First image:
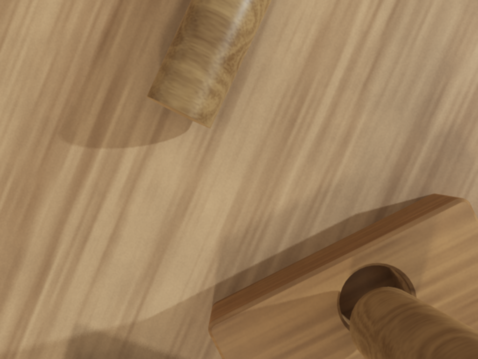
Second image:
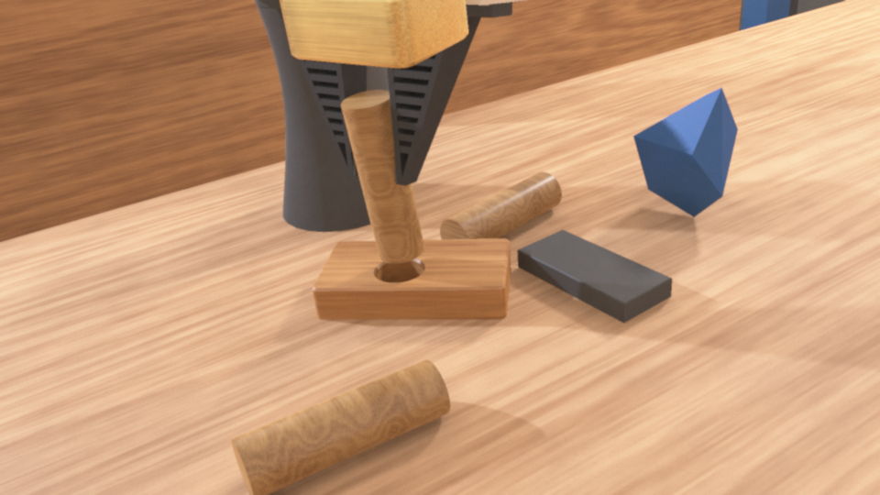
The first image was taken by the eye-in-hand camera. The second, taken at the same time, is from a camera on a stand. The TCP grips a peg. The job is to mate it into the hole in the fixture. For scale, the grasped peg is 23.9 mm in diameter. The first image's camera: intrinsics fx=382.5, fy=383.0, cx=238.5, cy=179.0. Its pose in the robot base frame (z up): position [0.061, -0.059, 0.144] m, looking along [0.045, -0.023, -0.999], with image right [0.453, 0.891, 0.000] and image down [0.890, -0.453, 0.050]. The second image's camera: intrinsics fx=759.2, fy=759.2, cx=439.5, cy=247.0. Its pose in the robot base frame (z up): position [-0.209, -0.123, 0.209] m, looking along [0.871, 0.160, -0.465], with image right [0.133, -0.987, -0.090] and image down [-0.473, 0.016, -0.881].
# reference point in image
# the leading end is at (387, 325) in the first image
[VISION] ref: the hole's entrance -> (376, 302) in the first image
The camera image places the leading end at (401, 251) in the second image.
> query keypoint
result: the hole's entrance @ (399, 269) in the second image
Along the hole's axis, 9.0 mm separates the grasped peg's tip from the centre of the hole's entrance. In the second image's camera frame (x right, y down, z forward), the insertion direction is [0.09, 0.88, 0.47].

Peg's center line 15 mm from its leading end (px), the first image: (411, 344)
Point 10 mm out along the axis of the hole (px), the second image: (397, 252)
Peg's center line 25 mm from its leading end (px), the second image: (391, 208)
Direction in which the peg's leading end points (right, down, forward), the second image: [0.17, 0.85, 0.50]
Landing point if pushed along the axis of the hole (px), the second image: (403, 266)
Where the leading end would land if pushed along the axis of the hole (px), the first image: (376, 314)
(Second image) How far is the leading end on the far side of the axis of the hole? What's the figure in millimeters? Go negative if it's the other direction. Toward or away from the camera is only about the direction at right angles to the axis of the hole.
3.0
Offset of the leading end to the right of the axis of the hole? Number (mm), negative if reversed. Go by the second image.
2.5
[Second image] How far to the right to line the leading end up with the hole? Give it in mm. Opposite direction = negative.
-2.5
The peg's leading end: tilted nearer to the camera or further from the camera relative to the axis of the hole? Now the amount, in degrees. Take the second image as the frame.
2° further
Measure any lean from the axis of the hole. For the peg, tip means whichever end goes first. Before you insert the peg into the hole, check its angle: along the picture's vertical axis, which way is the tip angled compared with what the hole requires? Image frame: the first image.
Down
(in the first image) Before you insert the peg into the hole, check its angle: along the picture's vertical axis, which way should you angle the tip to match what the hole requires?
Up
